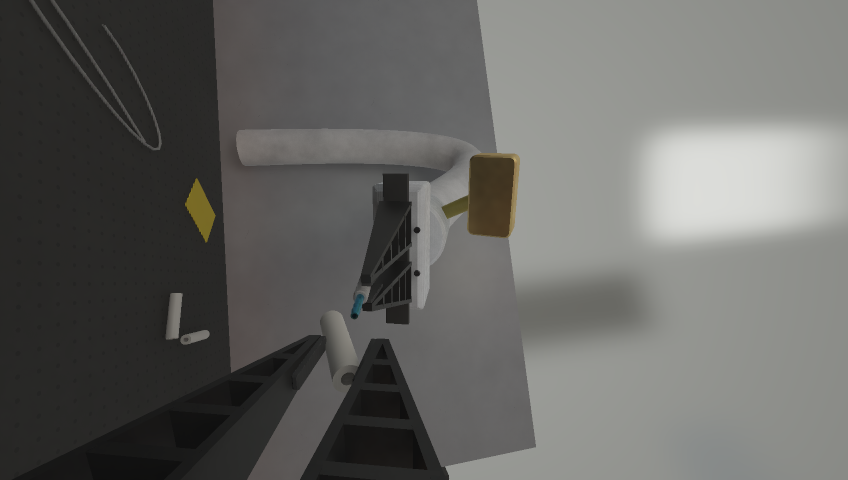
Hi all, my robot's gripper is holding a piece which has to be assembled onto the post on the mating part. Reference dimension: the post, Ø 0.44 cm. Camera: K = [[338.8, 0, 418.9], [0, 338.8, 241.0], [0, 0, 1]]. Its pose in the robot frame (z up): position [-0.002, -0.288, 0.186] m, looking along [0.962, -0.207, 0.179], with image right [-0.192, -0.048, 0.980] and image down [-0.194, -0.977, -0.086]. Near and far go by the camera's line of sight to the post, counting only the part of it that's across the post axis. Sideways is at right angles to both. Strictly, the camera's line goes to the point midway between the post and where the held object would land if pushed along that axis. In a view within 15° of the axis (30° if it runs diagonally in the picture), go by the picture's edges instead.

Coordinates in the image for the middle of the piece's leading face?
x=331, y=320
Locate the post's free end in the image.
x=354, y=315
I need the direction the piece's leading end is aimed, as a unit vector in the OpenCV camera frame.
[-0.36, -0.23, 0.90]
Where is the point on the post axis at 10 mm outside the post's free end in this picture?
x=350, y=326
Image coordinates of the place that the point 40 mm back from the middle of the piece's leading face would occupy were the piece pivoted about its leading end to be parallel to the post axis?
x=305, y=377
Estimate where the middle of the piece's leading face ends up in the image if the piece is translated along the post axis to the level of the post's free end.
x=332, y=318
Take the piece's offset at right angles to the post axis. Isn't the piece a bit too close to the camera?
No
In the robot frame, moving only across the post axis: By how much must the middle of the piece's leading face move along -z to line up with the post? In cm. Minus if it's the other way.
-0.96
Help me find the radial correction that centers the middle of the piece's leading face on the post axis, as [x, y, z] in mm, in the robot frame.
[-1.5, 0.5, 9.6]
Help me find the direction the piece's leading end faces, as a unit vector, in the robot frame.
[0.98, 0.06, -0.17]
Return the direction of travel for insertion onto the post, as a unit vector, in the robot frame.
[0.99, 0.04, 0.16]
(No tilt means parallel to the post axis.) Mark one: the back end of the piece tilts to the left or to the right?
right
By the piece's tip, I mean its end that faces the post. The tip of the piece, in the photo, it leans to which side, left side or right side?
left
